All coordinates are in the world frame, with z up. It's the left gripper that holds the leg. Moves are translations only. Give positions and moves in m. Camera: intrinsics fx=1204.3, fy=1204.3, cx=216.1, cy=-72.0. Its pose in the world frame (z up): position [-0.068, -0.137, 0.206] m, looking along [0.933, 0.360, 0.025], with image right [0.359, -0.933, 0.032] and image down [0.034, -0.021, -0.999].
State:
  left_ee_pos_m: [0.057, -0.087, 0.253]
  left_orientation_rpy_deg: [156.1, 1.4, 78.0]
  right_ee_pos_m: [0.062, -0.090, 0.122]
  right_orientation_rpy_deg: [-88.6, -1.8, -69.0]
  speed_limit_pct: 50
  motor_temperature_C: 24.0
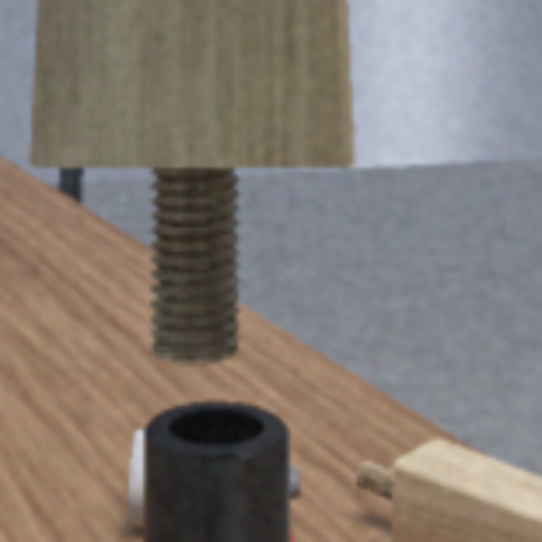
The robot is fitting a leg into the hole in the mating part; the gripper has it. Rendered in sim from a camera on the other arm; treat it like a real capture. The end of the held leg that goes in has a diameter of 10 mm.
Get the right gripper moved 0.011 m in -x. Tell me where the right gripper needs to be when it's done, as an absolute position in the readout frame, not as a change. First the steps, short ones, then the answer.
Now at [0.062, -0.090, 0.122]
Move by [-0.011, 0.000, 0.000]
x: 0.062 - 0.011 = 0.051
y: -0.090 + 0.000 = -0.090
z: 0.122 + 0.000 = 0.122
So: [0.051, -0.090, 0.122]
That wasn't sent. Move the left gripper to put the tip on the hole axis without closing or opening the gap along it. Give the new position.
[0.060, -0.089, 0.253]
